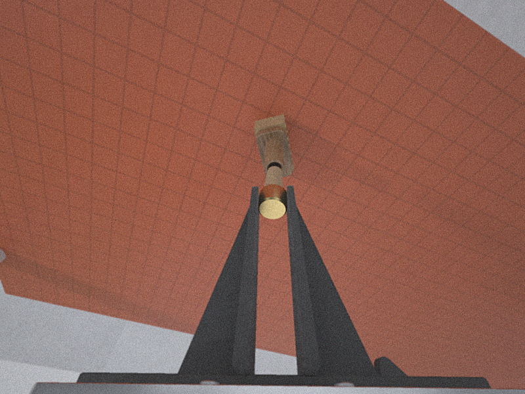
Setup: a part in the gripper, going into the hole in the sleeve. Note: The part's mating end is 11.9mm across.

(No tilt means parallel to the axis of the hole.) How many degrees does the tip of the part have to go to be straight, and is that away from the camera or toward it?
3°, away from the camera
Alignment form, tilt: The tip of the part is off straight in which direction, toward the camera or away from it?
The tip is off straight by 3° toward the camera.
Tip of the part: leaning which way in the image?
Right
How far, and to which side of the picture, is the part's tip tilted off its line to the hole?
3° to the right
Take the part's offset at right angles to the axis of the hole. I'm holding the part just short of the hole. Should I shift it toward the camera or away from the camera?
I should shift it away from the camera.
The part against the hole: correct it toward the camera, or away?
away
